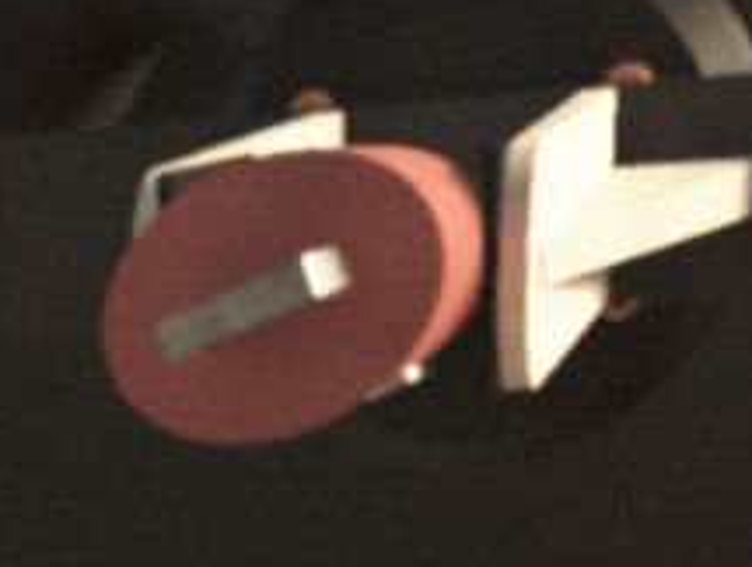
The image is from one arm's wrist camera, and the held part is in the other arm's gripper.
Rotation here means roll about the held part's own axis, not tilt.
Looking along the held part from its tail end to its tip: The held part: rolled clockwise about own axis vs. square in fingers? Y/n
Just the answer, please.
Yes
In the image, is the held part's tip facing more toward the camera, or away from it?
Toward
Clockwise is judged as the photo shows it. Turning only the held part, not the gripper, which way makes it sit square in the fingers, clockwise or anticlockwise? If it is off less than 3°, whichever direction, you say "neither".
Clockwise
